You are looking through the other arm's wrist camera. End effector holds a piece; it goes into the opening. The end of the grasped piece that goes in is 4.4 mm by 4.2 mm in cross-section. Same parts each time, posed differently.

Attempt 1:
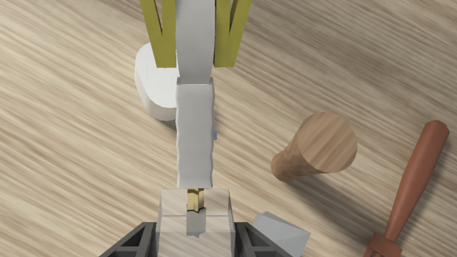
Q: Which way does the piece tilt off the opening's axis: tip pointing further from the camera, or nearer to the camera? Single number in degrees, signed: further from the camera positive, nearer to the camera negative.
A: 0

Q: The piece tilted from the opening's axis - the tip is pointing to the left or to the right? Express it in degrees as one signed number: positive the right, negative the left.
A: 0
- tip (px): [194, 206]

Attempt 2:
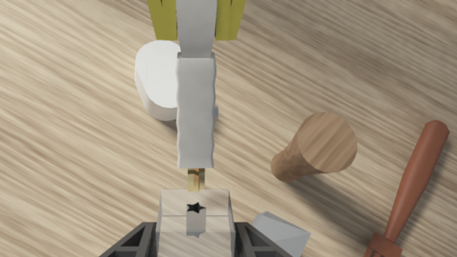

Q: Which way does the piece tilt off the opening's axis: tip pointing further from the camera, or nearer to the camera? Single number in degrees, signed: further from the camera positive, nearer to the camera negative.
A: 0

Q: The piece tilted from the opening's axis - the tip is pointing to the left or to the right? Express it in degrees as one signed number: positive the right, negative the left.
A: 0
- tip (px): [195, 189]

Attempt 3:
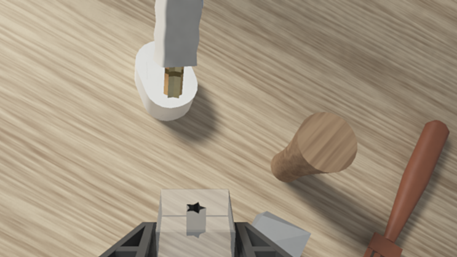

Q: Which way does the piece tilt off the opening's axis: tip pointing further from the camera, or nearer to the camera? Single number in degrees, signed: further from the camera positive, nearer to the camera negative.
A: 1

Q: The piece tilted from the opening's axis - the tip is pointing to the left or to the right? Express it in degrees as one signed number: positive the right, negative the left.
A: -5
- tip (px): [172, 95]

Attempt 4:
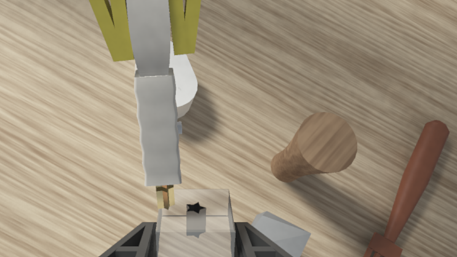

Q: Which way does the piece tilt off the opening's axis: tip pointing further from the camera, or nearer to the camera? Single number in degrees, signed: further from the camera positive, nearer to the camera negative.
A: 0

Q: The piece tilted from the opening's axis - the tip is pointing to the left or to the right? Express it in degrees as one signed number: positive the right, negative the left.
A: 2
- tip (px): [165, 205]

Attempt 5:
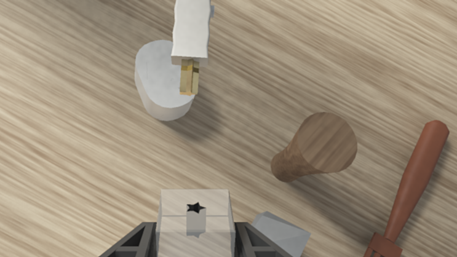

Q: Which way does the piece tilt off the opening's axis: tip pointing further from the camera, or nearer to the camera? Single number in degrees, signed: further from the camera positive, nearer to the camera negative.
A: -34

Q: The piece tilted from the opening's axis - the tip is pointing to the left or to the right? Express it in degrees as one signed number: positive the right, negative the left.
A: -4
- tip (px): [187, 93]

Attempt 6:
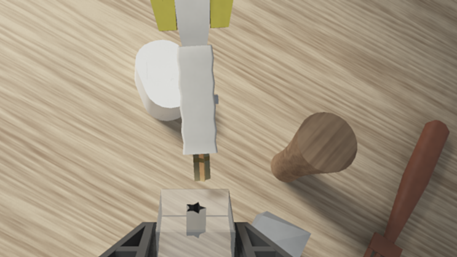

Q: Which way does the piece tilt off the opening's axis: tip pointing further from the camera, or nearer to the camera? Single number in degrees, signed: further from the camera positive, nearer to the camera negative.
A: -11

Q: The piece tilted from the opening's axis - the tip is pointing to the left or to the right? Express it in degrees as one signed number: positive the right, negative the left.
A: 3
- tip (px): [201, 179]

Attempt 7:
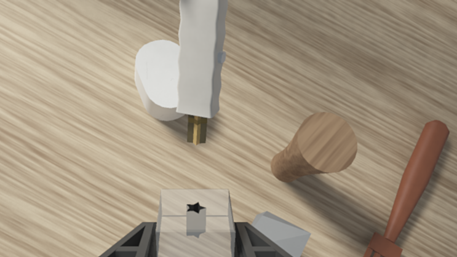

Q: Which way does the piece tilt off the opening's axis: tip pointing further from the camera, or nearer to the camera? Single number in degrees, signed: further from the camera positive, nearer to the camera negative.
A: -1

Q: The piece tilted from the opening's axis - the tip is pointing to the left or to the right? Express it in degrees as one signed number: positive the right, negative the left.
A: -3
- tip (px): [196, 141]

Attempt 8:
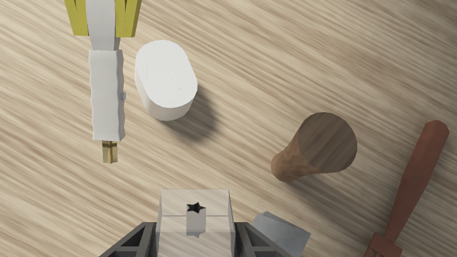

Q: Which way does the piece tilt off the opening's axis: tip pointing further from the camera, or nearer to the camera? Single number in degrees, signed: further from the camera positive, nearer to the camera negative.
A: -8

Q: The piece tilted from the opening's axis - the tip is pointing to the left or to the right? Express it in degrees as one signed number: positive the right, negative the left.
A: -3
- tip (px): [110, 161]
